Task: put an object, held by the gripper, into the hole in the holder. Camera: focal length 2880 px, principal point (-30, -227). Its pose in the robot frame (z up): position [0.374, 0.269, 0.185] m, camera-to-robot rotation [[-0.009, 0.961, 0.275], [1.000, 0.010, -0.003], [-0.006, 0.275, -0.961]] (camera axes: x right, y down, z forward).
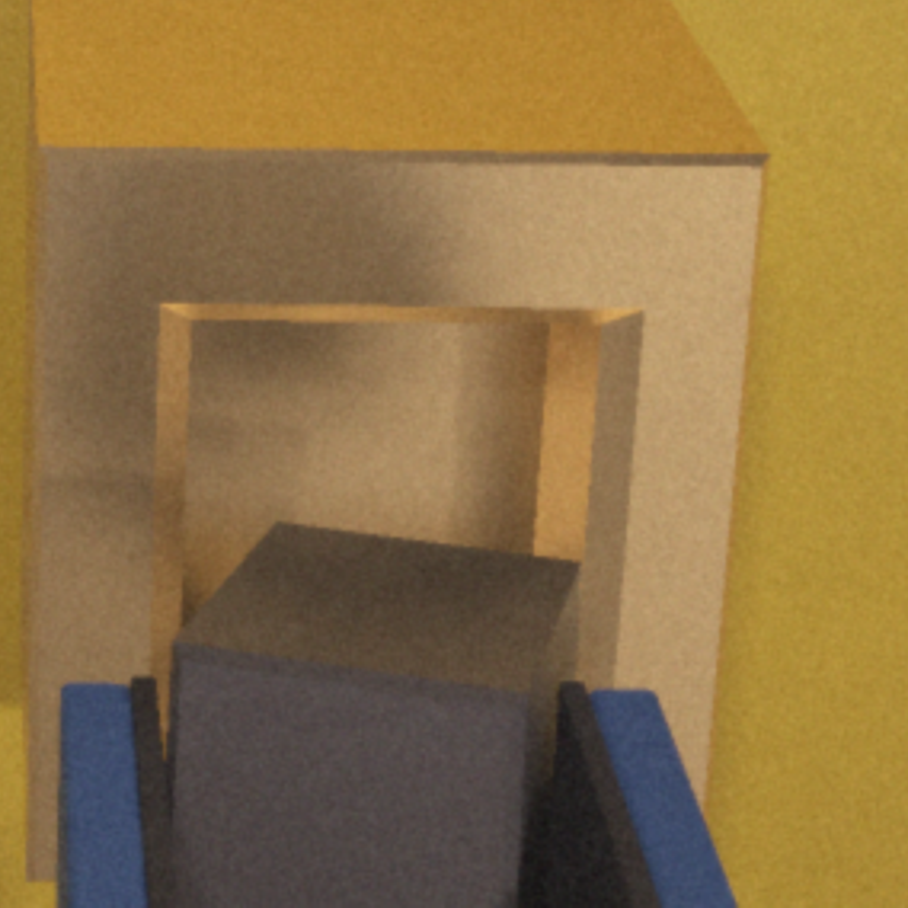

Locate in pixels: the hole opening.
(388, 561)

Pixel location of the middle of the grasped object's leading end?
(418, 738)

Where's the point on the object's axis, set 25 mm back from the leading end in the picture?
(337, 894)

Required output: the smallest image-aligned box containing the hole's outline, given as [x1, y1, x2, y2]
[178, 334, 608, 778]

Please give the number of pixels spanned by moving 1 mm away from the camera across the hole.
14.7

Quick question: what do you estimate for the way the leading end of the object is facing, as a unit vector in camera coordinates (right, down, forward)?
[0.30, 0.02, 0.95]

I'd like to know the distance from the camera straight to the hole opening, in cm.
18.1 cm

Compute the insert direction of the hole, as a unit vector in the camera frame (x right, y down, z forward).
[0.01, -0.28, 0.96]

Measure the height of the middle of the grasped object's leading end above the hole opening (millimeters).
11.9 mm

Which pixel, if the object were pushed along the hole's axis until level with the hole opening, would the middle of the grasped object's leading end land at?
(389, 619)

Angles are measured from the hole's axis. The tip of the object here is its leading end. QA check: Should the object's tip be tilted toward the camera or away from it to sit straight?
The tip should be tilted 21° toward the camera.

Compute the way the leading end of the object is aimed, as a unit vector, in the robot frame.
[0.28, 0.30, -0.91]

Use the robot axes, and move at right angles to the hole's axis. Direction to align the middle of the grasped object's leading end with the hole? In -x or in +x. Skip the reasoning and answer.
-x

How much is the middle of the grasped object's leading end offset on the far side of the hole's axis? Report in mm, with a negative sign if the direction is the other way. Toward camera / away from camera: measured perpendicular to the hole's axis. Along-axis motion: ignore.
3.9

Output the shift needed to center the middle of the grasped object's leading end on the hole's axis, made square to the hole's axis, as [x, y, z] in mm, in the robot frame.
[-4.0, -0.3, 0.0]

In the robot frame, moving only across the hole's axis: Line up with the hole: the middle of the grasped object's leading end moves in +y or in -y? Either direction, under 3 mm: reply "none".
none

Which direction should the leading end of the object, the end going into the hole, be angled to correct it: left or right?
left
